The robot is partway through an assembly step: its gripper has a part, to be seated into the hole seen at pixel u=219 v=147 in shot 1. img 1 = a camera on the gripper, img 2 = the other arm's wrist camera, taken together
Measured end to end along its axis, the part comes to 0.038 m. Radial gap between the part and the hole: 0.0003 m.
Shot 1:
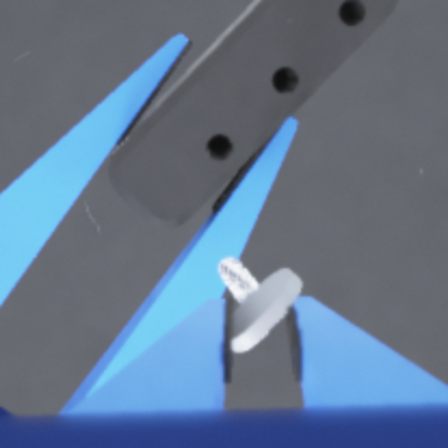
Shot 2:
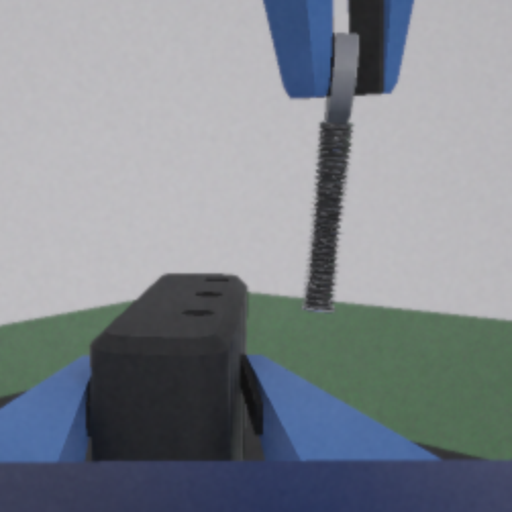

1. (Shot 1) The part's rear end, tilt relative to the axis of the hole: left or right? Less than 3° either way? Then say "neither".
right
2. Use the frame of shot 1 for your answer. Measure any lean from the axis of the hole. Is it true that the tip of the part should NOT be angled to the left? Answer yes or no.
yes
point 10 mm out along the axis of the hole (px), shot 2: [199, 253]
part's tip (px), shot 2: [317, 310]
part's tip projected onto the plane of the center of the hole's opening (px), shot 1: [228, 264]
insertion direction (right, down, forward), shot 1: [-0.08, -0.19, 0.98]
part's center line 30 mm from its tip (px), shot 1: [259, 306]
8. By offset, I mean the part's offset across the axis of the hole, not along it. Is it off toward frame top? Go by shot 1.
No
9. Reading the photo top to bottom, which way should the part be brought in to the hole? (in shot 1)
Toward the top
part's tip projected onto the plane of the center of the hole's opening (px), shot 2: [317, 336]
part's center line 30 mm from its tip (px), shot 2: [339, 98]
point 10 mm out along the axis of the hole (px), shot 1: [222, 152]
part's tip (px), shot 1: [229, 268]
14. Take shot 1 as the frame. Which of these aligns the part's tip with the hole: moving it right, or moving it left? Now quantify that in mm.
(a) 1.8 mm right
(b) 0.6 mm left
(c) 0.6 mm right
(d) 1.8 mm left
d
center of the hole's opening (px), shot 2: [198, 312]
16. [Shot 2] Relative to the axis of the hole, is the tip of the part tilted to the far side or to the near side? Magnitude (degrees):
near side, 5°
